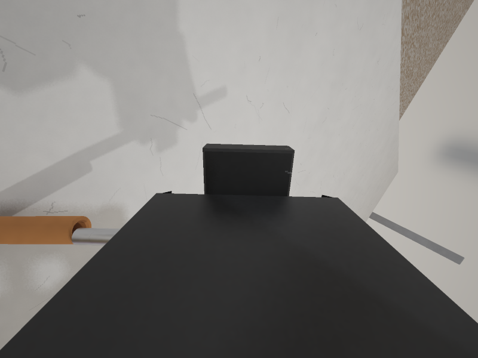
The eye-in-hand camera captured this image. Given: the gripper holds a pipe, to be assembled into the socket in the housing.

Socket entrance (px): (81, 229)
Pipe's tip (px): (78, 236)
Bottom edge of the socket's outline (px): (79, 238)
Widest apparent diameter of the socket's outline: 18 px
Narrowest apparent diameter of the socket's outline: 13 px
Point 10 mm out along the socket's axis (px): (97, 229)
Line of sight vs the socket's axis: 49°
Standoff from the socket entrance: 3.4 mm
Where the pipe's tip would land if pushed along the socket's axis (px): (72, 236)

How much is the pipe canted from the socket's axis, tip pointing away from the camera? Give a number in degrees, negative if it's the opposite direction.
-3

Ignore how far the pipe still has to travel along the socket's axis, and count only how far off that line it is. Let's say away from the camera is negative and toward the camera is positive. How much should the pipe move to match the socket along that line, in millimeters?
-4.7 mm

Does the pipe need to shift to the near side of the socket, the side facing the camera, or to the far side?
far

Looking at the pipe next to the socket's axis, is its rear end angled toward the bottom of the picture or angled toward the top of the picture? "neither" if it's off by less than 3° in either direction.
neither
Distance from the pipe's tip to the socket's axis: 5.8 mm
